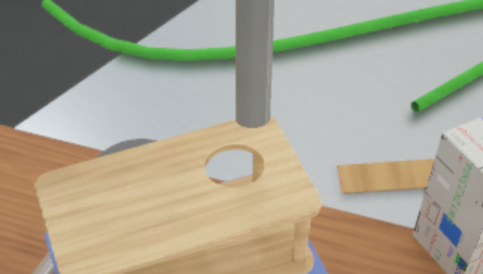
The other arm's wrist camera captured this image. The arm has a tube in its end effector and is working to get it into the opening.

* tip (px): (252, 119)
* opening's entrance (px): (234, 165)
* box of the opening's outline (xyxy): [204, 144, 264, 187]
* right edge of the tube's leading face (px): (270, 118)
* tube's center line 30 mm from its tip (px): (254, 23)
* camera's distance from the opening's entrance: 25.9 cm
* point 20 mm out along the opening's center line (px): (234, 119)
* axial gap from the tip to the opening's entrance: 21.7 mm
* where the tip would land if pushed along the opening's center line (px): (252, 169)
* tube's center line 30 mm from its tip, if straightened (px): (254, 34)
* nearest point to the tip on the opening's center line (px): (234, 115)
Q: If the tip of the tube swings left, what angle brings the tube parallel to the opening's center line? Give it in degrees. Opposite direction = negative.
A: -0.2
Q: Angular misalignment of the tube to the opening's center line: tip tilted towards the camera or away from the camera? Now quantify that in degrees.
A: towards, 10.8°
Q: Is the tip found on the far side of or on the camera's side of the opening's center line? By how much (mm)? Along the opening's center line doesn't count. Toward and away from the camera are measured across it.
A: camera's side, 2.1 mm
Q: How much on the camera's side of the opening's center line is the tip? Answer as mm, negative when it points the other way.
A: 2.1
